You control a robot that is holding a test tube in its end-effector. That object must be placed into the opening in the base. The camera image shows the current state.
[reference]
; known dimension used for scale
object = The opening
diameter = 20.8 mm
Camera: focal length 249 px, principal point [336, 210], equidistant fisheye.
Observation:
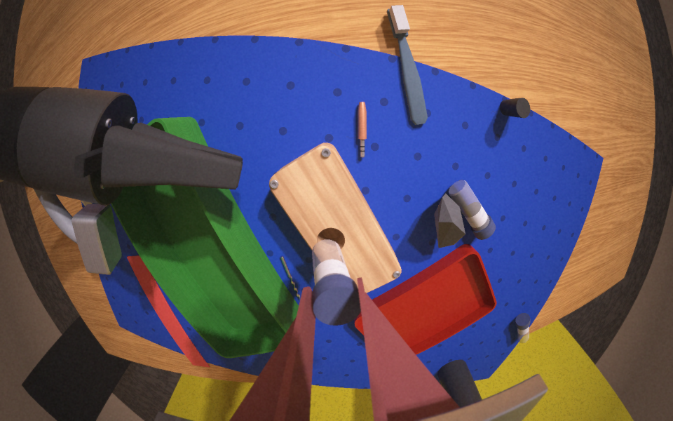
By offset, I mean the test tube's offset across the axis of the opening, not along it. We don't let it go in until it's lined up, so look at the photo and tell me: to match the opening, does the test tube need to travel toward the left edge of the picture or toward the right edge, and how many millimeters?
Toward the right edge, 2.7 mm
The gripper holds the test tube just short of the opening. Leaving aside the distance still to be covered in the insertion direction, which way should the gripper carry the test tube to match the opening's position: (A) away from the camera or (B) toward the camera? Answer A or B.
A
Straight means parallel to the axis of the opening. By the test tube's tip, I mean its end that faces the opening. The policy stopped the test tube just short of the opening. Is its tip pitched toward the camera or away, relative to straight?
Its tip is pitched away from the camera.
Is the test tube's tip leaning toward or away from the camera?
It's leaning away from the camera.
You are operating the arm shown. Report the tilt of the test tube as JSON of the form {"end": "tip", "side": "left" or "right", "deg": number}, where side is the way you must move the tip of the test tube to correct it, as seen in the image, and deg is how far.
{"end": "tip", "side": "right", "deg": 7}
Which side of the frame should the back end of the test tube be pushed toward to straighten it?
Left
